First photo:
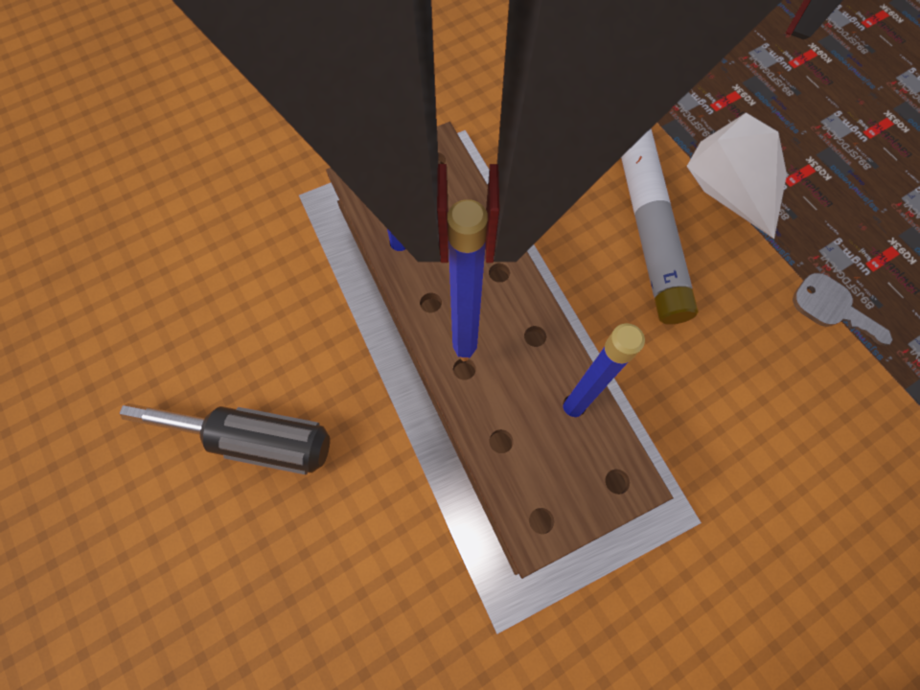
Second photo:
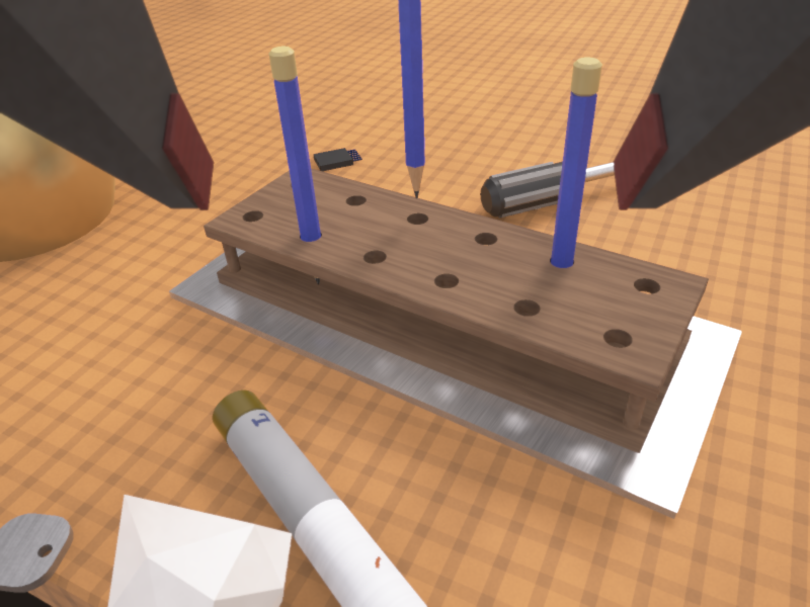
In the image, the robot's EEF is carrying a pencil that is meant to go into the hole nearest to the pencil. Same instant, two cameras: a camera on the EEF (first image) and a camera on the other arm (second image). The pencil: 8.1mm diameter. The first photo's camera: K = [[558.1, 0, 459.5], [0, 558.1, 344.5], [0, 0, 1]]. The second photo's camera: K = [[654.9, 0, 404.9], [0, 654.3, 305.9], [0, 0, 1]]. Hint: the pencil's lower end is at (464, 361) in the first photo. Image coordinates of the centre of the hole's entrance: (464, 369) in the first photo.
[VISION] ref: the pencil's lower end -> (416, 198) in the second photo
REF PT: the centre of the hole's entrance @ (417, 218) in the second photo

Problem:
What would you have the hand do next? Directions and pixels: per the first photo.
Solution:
It's lined up and straight, so slide it straight in.
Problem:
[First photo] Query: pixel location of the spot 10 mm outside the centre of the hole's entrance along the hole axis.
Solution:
(464, 360)
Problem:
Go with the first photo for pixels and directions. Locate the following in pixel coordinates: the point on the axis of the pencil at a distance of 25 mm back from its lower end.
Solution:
(465, 336)
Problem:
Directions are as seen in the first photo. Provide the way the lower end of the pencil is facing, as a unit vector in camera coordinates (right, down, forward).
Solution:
[0.00, 0.34, 0.94]
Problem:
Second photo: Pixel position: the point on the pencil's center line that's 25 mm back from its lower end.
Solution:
(414, 137)
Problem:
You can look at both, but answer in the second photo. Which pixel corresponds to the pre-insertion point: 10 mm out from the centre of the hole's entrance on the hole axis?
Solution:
(416, 196)
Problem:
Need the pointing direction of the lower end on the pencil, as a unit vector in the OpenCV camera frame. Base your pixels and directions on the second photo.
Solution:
[0.04, 0.77, 0.63]
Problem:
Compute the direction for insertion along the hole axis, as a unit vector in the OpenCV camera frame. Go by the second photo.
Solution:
[0.04, 0.77, 0.63]
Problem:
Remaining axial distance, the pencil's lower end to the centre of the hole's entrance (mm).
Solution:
9.3 mm
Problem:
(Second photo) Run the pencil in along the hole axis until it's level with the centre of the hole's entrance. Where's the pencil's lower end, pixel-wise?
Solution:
(417, 218)
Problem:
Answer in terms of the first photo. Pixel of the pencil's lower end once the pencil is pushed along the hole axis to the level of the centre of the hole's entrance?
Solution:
(464, 369)
